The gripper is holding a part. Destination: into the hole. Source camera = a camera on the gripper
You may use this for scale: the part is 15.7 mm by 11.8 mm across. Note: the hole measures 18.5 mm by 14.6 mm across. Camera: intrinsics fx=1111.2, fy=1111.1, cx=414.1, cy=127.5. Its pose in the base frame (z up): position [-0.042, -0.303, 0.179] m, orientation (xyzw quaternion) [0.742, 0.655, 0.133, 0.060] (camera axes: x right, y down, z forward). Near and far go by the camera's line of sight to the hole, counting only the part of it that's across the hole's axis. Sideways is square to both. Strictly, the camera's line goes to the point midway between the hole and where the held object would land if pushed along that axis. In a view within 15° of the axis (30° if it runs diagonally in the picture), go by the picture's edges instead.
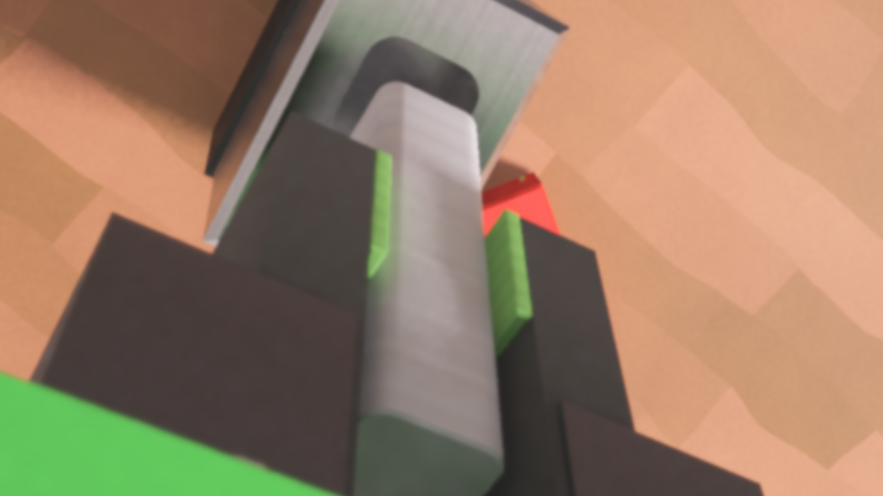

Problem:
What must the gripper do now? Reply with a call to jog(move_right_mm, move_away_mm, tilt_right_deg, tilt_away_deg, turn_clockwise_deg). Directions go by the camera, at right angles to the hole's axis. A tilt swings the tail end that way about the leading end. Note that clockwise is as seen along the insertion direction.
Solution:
jog(1.0, -0.9, 12, -12, 0)

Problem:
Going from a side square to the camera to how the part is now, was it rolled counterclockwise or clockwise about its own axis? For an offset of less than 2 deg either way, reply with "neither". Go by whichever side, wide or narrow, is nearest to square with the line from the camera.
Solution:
Clockwise

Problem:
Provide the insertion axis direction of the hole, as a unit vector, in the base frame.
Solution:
[0.00, 0.00, -1.00]

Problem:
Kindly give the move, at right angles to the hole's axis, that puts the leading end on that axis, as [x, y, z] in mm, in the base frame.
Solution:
[-1.2, 0.8, 0.0]

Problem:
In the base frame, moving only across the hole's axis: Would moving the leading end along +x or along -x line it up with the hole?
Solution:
-x

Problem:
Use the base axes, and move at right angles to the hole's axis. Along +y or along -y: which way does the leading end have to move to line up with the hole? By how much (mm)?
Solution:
+y, 1 mm

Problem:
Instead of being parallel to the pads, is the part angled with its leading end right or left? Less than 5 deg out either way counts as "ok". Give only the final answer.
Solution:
ok

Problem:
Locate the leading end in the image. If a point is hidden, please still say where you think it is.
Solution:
[401, 151]

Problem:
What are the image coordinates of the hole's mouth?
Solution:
[399, 122]

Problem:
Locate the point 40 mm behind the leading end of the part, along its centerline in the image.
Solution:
[393, 416]

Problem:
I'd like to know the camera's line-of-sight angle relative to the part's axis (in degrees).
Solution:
31.8 deg

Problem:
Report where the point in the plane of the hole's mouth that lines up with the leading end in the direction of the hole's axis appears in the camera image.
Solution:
[394, 132]
